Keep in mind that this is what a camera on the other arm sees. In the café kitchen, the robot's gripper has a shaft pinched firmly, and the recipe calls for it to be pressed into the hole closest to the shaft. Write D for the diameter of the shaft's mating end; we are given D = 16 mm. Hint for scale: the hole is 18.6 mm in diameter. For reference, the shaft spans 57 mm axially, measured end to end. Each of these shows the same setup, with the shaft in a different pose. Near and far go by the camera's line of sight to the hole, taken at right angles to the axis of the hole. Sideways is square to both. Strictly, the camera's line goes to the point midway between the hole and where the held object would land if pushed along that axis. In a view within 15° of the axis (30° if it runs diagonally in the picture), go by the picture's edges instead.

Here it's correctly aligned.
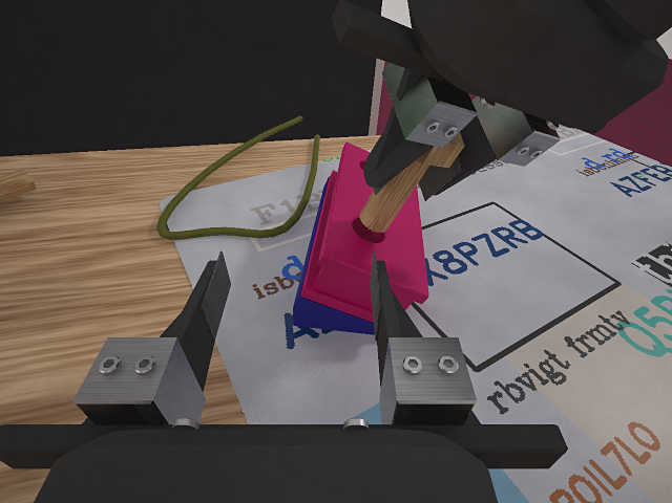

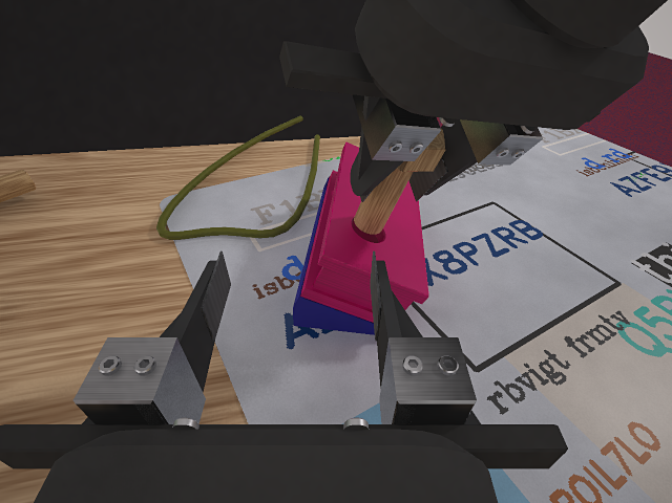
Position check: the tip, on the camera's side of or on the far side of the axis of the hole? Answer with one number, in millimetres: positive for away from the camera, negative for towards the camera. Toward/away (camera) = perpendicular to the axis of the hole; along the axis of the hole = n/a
1.5

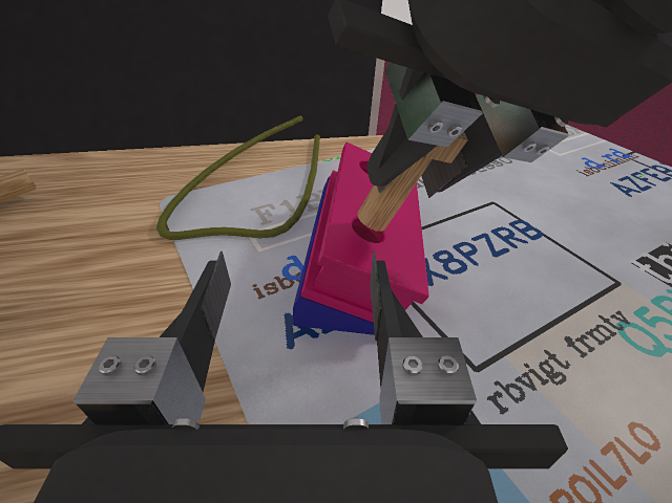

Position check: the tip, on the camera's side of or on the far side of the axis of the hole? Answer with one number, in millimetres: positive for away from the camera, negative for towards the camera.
-4.8
